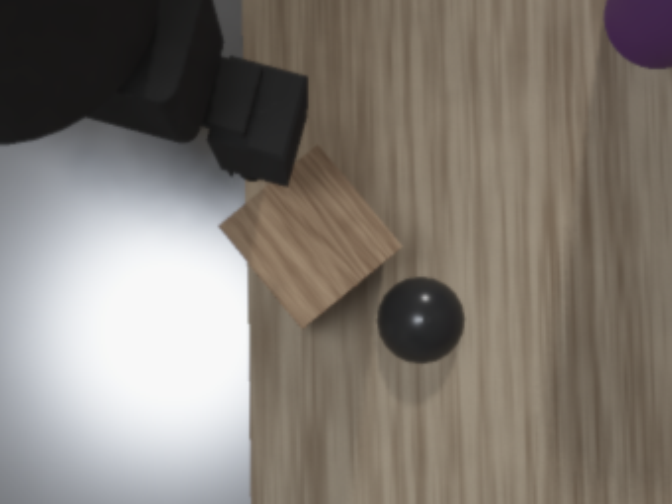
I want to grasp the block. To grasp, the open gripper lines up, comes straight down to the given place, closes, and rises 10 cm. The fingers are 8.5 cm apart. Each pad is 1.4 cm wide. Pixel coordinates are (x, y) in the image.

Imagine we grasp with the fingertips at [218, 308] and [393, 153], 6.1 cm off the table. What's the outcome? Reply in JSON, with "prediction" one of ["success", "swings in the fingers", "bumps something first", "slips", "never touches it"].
{"prediction": "success"}
